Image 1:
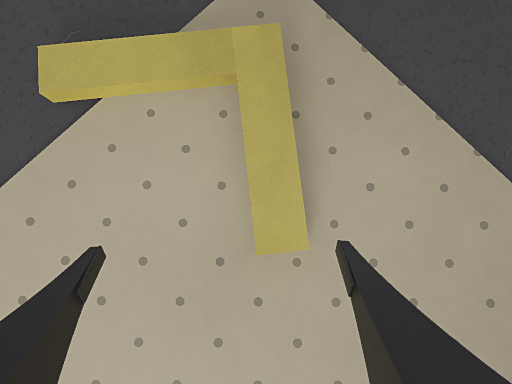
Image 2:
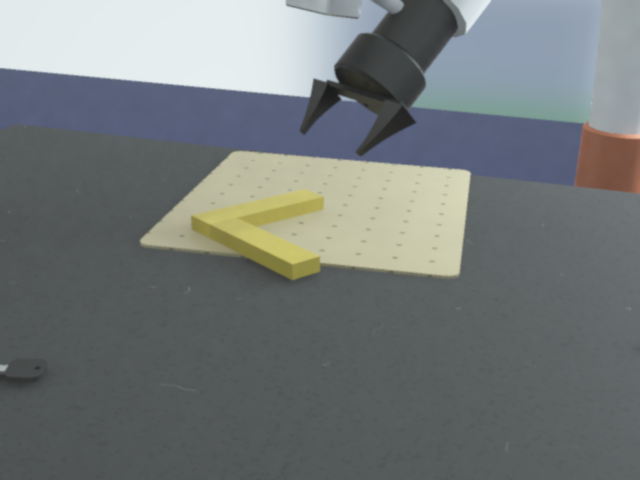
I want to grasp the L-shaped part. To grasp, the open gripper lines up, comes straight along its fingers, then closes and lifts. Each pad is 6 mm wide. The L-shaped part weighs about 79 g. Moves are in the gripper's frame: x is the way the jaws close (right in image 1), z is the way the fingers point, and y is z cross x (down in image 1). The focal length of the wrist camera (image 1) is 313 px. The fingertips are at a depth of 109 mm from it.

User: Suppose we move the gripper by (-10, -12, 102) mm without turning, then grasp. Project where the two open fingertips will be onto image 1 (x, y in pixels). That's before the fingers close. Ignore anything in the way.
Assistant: (144, 103) and (283, 101)

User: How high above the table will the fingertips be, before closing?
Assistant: 4 mm

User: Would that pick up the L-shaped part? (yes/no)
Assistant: no

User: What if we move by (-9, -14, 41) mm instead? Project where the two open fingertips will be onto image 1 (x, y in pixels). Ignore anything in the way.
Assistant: (107, 154) and (298, 151)

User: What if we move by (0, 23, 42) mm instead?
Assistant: (149, 218) and (310, 214)

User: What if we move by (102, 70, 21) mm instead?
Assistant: (346, 304) and (493, 300)

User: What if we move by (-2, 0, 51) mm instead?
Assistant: (138, 169) and (308, 165)

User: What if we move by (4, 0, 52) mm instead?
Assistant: (150, 168) and (319, 165)

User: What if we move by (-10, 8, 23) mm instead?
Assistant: (105, 222) and (296, 218)

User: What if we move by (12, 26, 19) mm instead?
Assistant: (163, 255) and (344, 251)
